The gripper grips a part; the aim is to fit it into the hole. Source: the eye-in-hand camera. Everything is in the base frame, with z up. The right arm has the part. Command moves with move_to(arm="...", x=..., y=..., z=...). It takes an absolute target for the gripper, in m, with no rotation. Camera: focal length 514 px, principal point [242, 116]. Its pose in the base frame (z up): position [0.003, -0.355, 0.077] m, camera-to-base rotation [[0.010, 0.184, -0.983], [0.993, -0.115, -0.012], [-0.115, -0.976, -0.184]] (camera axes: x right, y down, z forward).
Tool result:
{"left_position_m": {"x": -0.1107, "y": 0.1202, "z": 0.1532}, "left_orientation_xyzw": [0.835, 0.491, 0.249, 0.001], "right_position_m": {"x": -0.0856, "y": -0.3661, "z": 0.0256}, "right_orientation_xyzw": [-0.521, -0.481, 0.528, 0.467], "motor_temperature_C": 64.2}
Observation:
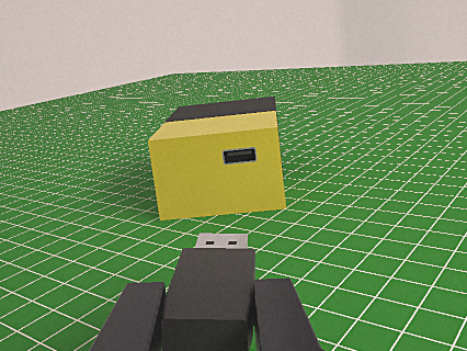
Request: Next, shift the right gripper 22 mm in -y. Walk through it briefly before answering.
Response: Now at {"x": -0.0856, "y": -0.3661, "z": 0.0256}
Move by {"x": 0.0000, "y": -0.0220, "z": 0.0000}
x: -0.0856 + 0.0000 = -0.0856
y: -0.3661 - 0.0220 = -0.3881
z: 0.0256 + 0.0000 = 0.0256
Answer: move_to(arm="right", x=-0.0856, y=-0.3881, z=0.0256)
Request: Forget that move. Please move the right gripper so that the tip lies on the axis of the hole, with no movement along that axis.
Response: move_to(arm="right", x=-0.0856, y=-0.3660, z=0.0256)
